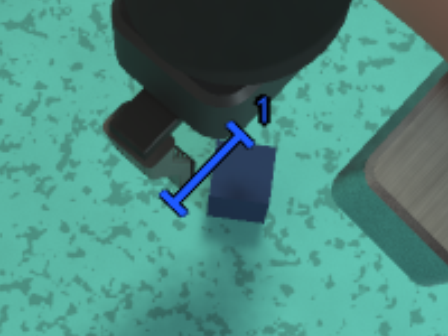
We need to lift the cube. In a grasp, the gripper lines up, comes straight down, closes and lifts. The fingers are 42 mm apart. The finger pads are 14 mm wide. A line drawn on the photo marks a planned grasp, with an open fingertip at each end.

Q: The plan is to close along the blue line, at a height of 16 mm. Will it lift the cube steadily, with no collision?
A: No.
